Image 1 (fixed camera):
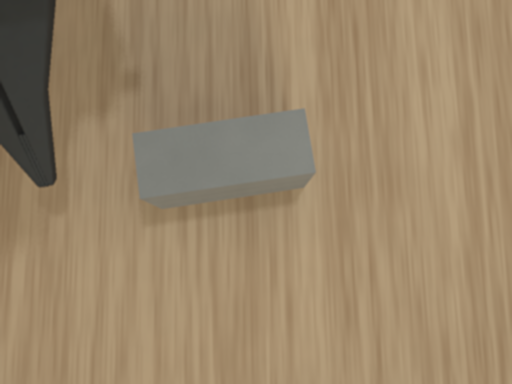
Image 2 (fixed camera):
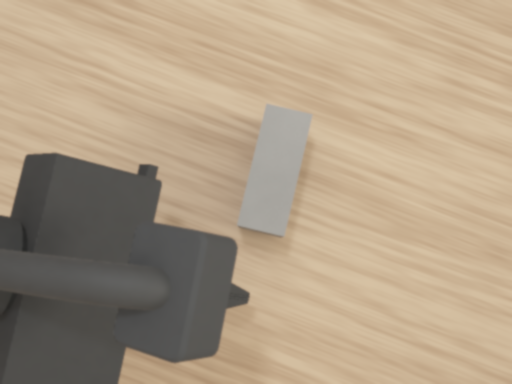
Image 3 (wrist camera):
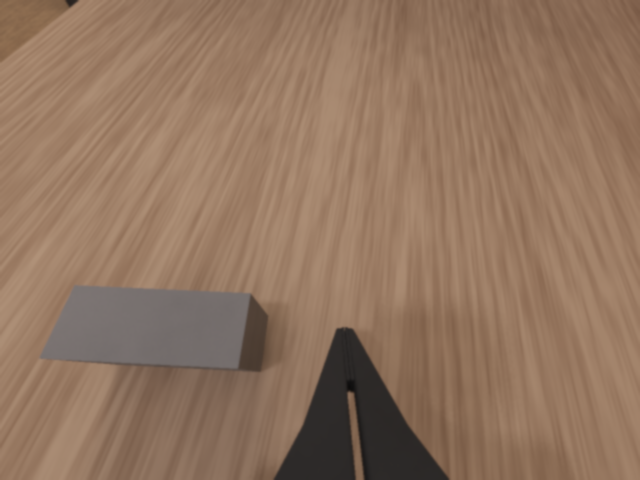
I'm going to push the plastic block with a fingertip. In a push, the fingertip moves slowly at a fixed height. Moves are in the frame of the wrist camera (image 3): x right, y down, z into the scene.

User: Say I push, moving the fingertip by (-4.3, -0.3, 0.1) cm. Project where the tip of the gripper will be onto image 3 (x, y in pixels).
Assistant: (238, 325)

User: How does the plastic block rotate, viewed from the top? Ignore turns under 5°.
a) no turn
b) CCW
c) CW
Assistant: a
